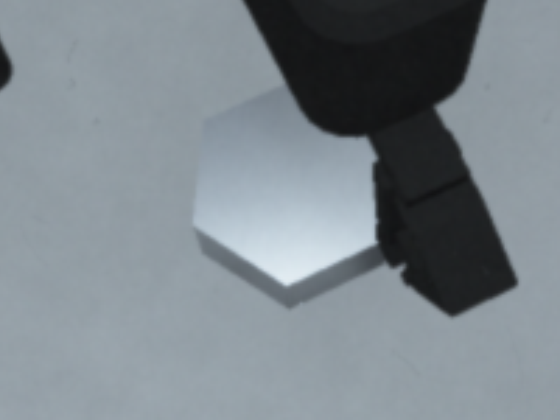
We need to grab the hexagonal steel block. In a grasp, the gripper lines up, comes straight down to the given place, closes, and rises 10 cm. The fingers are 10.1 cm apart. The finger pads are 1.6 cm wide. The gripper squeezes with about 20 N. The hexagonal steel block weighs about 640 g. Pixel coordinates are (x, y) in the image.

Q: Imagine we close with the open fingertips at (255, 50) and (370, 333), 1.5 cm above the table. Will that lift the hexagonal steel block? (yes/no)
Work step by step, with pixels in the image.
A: Way in: clear.
The fingers overlap it by 1.2 cm from their tips.
Width at the pads: 5.9 cm
Once gripped, the pads press on it about 5° from head-on.
Weight: about 640 g
Center of mass: (295, 194), 0.5 cm horizontally from the middle of where it's gripped
The pads can hold that.
Answer: yes
